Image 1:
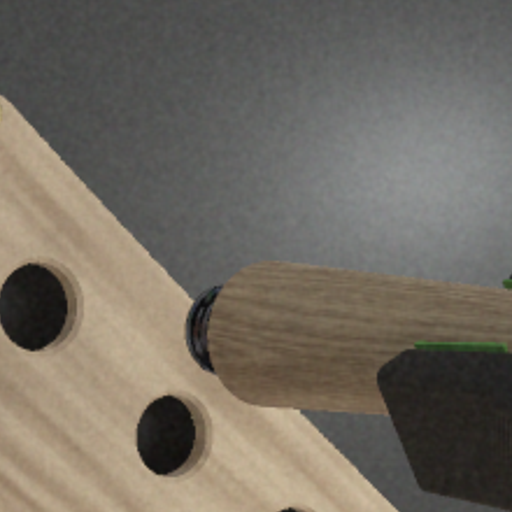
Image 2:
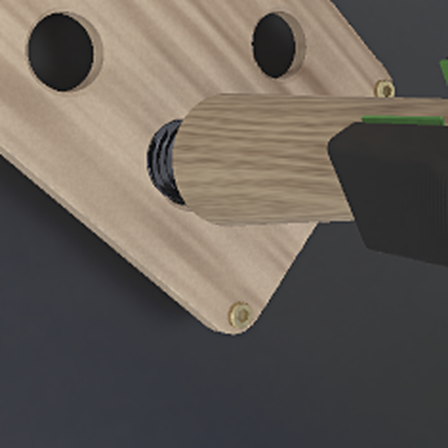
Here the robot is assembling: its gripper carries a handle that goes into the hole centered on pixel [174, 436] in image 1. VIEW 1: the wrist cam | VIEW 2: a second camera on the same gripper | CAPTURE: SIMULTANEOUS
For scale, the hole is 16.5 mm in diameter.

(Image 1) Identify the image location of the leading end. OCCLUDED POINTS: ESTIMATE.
(221, 329)

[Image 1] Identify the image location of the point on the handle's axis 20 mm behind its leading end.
(286, 335)

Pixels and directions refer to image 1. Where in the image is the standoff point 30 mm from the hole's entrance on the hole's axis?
(259, 448)

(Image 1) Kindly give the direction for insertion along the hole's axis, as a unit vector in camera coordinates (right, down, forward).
[-0.73, -0.03, 0.68]

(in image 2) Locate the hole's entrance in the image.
(69, 51)

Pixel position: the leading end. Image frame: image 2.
(180, 160)

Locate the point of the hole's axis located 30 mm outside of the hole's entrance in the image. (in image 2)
(148, 47)

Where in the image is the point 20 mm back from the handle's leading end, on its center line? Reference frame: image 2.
(245, 159)

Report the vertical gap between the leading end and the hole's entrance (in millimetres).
29.0

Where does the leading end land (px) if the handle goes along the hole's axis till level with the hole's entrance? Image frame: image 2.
(103, 154)

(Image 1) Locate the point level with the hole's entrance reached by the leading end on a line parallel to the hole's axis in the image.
(141, 329)

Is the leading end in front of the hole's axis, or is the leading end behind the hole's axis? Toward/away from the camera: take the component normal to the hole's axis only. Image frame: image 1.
in front

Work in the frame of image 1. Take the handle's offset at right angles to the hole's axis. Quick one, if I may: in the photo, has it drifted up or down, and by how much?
Up, 20.3 mm

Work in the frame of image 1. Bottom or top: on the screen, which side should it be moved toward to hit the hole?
bottom

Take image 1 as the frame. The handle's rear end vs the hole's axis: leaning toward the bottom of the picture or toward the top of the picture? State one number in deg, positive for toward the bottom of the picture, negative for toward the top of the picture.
3

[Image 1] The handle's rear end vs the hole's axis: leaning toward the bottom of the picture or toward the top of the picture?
down

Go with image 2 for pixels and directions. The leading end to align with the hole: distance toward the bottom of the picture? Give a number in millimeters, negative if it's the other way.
-21.1

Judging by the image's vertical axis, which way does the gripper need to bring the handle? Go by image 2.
Up
